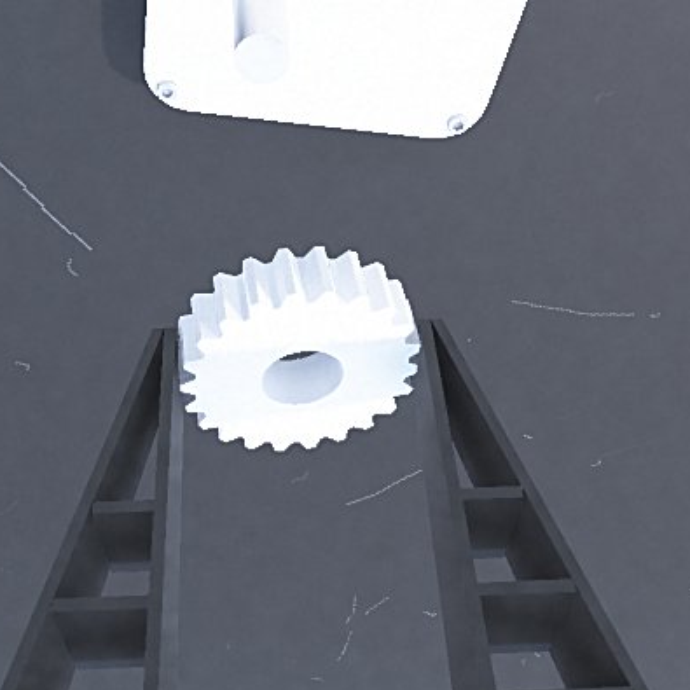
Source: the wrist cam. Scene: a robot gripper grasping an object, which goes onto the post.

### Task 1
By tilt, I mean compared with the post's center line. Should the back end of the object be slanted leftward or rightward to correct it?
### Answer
It should be slanted leftward.

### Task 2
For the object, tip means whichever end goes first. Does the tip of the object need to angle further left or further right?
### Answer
Further right

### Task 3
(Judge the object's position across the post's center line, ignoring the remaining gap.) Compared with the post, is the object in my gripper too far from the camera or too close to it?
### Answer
It's too close to the camera.

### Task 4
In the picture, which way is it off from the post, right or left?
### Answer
right

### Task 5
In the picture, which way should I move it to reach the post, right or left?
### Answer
left
